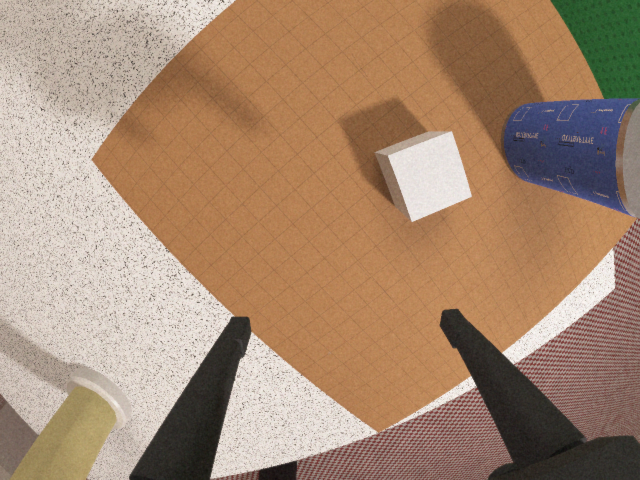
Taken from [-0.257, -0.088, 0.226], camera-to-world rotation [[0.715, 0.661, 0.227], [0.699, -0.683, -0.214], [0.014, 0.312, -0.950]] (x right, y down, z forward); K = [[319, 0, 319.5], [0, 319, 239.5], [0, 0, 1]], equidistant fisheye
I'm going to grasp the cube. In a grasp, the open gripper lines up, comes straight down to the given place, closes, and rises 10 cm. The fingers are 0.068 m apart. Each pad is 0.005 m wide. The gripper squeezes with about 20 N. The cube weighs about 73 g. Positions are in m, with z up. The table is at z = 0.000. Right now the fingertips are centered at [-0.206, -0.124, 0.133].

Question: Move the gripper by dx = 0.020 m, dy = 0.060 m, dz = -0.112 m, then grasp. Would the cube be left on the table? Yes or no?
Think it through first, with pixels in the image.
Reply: Open fingertips: [365, 189] and [460, 190]
Their height above the table: 0.021 m
Way in: clear.
The fingers overlap it by 0.023 m from their tips.
Width at the pads: 0.046 m
Once gripped, the pads press on it about 10° from head-on.
Weight: about 73 g
Center of mass: [421, 172], 0.014 m horizontally from the middle of where it's gripped
The pads can hold that.
Answer: No
